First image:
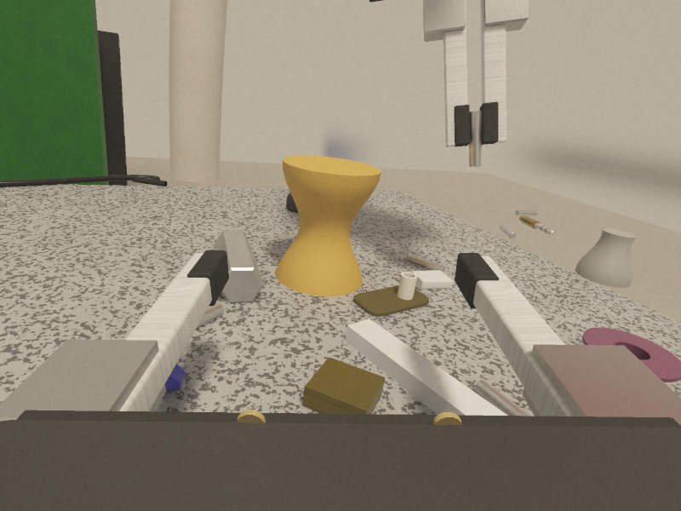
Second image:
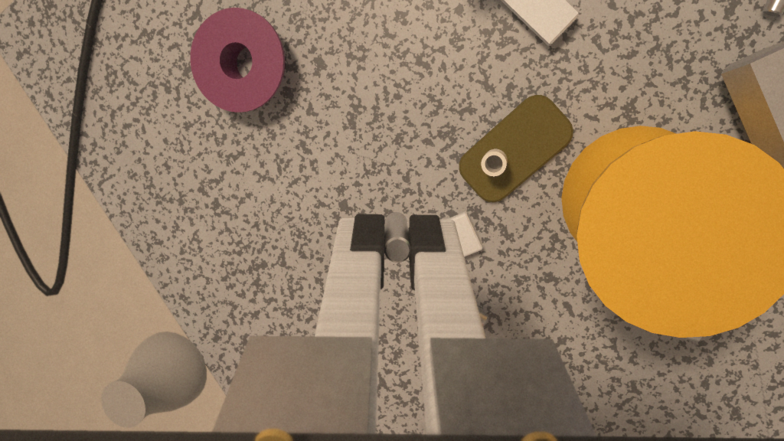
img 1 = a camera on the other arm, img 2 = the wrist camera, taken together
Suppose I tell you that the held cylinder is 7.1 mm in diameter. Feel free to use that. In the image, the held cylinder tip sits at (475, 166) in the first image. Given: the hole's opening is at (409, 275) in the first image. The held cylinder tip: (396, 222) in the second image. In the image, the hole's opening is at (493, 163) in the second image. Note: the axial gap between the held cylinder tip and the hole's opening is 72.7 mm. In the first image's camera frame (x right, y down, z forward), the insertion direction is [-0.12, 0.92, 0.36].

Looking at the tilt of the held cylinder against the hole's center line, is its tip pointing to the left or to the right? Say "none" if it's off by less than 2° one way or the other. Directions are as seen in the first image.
right
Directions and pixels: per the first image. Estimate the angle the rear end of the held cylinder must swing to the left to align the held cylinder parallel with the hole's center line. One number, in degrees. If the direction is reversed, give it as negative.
-13
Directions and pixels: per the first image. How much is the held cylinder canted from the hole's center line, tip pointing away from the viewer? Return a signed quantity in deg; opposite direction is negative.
0
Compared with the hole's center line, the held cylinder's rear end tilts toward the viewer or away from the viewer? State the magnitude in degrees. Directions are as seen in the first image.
0°
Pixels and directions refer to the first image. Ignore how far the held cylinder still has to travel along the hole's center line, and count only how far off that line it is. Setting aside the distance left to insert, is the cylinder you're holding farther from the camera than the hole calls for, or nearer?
Farther
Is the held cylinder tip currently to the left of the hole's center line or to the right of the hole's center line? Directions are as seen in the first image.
right
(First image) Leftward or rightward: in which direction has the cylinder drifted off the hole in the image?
Rightward
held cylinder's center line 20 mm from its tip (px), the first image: (475, 132)
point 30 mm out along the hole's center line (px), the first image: (418, 231)
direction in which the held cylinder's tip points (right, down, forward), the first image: [0.09, 0.95, 0.30]
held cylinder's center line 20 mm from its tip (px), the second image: (397, 238)
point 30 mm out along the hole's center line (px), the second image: (490, 171)
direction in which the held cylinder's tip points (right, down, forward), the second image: [0.01, -0.22, 0.97]
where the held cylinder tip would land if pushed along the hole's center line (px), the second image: (430, 191)
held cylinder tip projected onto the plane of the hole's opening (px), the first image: (449, 275)
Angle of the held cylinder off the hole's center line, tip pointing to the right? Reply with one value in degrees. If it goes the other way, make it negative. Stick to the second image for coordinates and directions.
-13
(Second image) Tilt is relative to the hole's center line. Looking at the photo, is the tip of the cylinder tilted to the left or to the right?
To the left.
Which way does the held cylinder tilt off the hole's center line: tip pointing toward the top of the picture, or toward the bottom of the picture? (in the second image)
up
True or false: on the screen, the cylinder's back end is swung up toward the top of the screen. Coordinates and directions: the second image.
False
